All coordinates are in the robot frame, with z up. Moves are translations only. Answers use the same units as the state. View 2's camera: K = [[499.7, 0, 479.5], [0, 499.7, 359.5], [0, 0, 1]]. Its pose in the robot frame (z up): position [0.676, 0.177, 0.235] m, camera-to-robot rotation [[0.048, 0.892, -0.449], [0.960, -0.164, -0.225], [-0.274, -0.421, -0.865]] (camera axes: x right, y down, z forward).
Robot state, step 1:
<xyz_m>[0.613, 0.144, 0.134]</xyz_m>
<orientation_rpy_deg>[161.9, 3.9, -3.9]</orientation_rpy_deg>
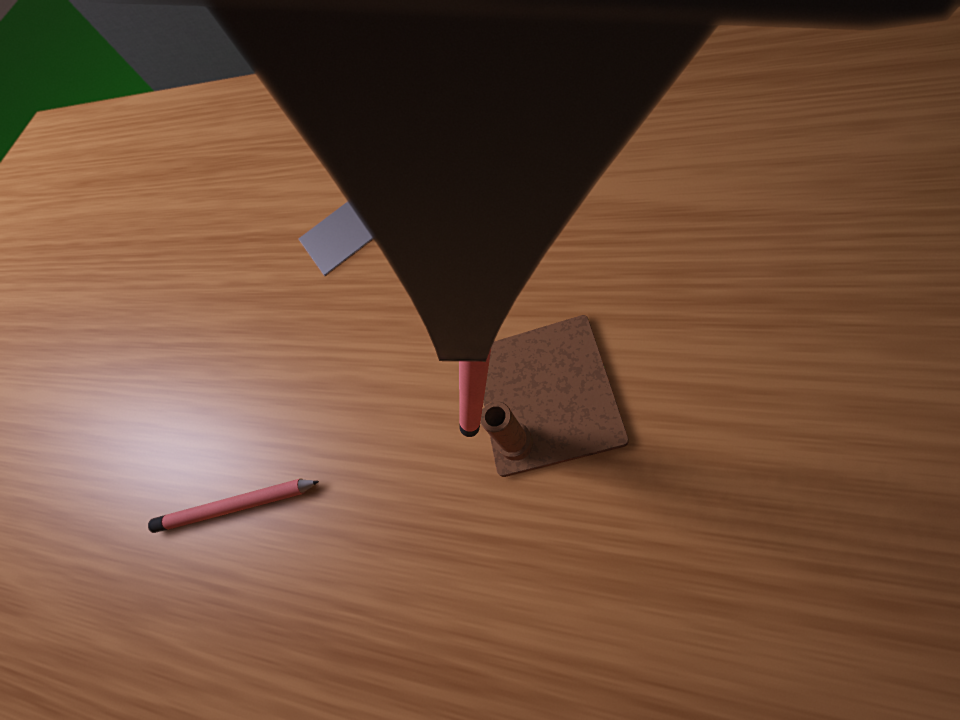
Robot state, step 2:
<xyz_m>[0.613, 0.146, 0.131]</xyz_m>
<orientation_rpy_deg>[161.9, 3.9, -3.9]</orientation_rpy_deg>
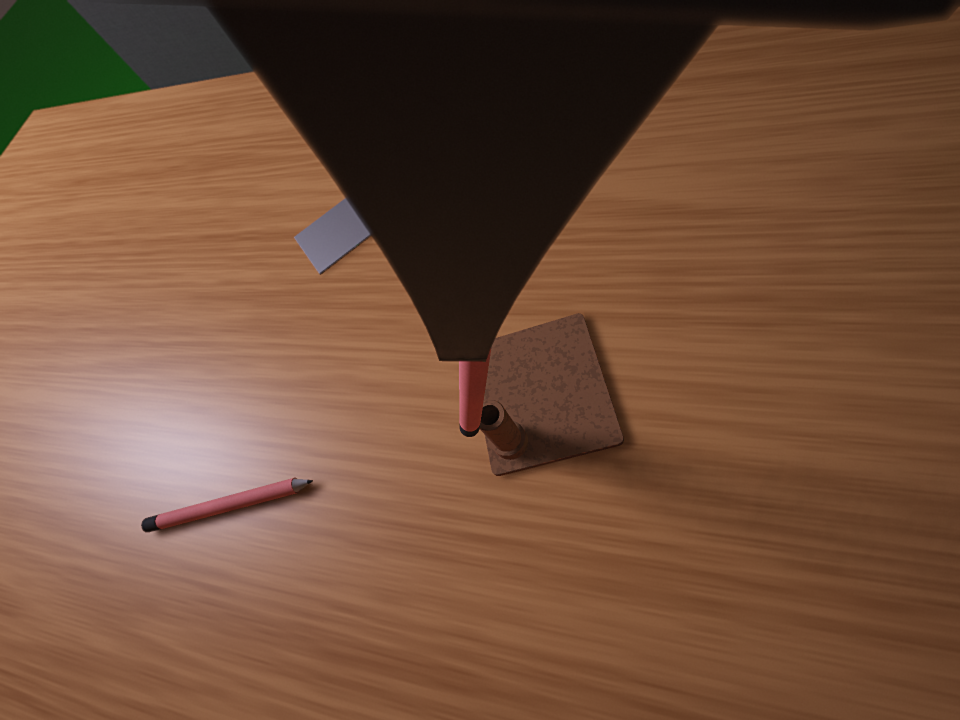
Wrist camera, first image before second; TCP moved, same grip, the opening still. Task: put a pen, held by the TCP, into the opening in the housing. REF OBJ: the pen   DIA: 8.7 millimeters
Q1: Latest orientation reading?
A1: [161.9, 3.9, -3.9]
